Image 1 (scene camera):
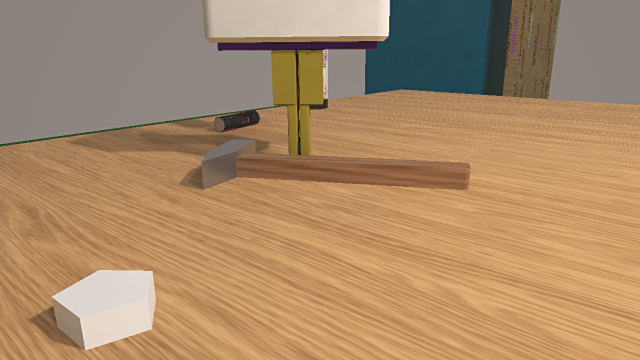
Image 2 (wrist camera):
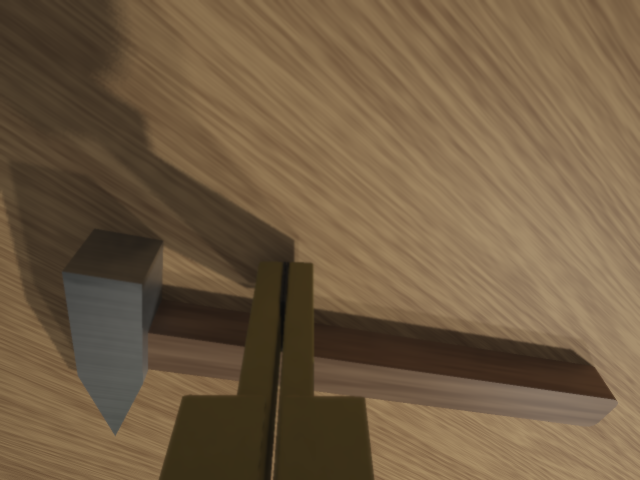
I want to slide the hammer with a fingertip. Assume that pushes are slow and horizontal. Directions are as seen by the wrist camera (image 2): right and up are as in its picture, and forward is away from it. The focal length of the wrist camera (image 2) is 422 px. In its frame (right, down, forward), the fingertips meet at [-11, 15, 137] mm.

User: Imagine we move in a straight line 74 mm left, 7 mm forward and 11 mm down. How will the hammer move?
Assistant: It slides, and turns counterclockwise by about 25° (seen from above).

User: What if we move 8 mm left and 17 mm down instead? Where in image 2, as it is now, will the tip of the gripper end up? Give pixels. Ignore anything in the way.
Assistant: [262, 339]

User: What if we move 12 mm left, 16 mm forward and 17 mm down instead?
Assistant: [258, 329]
